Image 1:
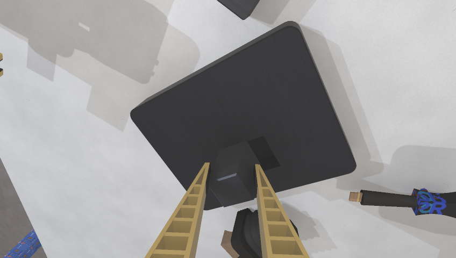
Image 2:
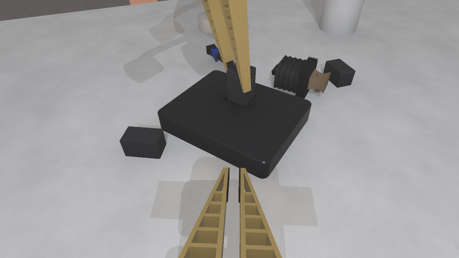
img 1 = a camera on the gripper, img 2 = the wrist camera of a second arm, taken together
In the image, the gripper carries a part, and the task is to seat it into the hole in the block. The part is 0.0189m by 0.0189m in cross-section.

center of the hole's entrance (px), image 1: (254, 157)
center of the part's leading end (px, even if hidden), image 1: (240, 156)
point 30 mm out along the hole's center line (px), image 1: (247, 188)
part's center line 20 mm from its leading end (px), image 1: (234, 176)
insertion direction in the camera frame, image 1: [0.21, -0.49, 0.85]
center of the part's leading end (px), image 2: (241, 98)
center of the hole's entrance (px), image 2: (239, 97)
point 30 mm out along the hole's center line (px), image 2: (239, 70)
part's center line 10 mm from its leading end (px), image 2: (241, 90)
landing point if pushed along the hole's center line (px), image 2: (241, 102)
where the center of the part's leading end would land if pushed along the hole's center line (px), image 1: (241, 151)
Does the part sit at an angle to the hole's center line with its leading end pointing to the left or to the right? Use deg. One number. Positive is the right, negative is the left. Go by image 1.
0
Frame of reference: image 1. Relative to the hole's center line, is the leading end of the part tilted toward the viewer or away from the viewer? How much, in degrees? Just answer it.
0°
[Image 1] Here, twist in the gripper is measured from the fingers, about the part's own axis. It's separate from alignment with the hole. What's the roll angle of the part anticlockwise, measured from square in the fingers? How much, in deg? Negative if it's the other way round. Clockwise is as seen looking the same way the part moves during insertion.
31
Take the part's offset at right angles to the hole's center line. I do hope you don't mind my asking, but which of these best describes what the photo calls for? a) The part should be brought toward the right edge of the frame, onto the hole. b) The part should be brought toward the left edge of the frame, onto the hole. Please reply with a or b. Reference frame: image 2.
b
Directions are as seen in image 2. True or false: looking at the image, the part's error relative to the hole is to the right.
True
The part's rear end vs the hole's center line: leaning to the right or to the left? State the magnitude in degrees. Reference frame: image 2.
0°
